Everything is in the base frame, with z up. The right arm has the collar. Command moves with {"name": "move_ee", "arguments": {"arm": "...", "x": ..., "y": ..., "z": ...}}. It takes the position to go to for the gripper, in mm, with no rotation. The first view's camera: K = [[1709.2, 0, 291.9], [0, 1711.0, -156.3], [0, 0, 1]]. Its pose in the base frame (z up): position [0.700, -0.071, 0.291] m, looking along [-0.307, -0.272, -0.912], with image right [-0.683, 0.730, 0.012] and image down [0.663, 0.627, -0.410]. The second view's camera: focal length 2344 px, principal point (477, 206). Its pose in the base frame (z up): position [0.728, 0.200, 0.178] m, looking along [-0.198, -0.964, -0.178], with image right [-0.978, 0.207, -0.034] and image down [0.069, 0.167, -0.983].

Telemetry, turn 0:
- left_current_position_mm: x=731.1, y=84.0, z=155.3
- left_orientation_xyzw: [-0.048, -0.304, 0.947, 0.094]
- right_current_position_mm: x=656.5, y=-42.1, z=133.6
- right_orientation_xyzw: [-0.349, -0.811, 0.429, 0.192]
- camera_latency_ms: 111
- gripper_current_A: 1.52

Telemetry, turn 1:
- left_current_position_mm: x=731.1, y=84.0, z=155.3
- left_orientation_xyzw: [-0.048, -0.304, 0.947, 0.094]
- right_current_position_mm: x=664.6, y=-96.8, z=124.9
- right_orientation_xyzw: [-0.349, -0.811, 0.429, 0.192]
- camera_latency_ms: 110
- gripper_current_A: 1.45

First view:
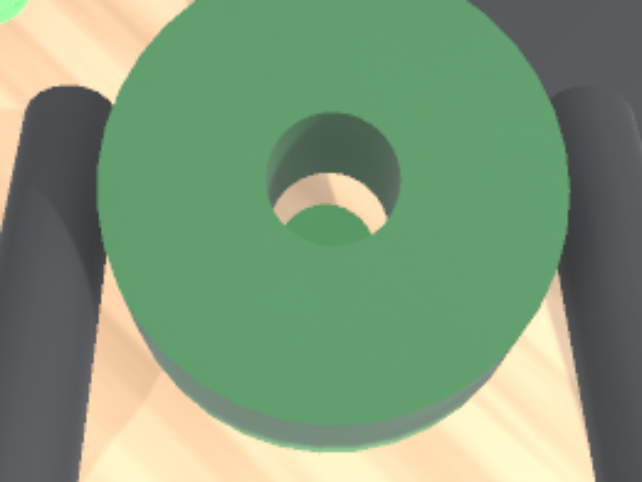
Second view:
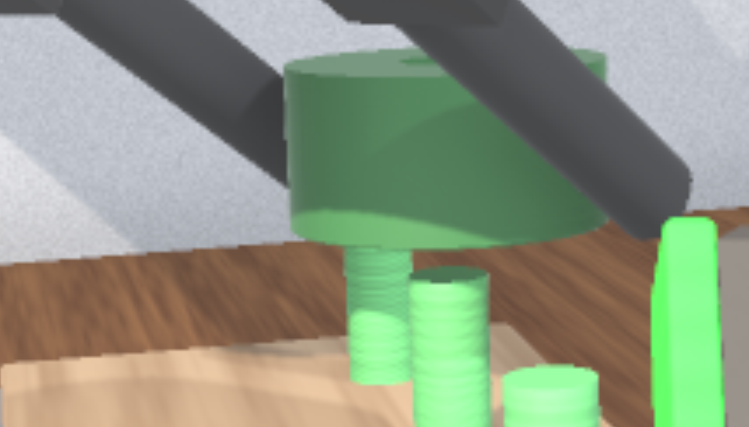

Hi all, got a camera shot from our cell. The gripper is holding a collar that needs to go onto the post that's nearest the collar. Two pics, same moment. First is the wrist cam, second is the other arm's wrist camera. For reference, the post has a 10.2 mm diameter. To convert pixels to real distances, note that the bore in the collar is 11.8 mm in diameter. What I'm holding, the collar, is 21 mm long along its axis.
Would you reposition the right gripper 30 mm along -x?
{"name": "move_ee", "arguments": {"arm": "right", "x": 634.6, "y": -96.8, "z": 124.9}}
